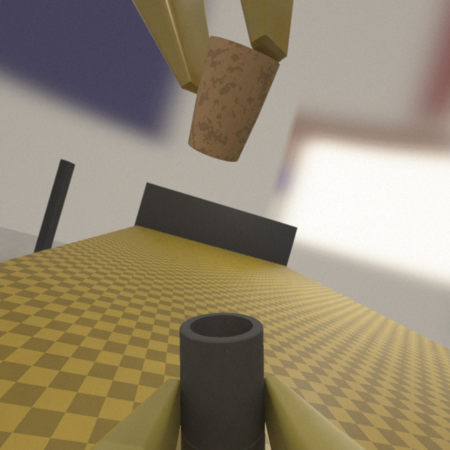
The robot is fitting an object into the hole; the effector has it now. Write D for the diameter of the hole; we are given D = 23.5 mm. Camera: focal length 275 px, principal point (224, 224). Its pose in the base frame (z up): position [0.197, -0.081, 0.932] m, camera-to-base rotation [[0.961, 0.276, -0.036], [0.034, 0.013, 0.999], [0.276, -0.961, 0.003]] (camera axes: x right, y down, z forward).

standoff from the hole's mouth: 65.1 mm
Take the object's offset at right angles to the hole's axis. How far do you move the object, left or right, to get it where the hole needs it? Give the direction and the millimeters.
2.0 mm right
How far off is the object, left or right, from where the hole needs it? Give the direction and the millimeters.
2.0 mm left
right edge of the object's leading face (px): (237, 159)
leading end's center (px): (213, 151)
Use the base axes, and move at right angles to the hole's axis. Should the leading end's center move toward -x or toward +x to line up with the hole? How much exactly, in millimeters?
+x, 1.9 mm
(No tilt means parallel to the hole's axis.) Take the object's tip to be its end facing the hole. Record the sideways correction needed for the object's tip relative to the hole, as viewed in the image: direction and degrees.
Right, 19°
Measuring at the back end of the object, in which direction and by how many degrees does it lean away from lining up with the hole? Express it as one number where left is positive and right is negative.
-19°
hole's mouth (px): (221, 324)
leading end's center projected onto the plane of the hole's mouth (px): (216, 324)
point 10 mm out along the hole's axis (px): (221, 297)
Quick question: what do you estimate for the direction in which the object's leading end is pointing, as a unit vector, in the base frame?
[-0.10, 0.43, -0.90]
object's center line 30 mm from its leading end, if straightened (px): (212, 72)
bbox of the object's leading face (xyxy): [188, 141, 237, 161]
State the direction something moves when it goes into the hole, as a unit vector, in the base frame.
[0.29, 0.00, -0.96]
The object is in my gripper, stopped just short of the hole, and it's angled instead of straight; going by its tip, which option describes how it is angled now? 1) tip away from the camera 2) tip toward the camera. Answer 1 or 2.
1
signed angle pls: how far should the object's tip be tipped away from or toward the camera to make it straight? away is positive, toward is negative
-28°
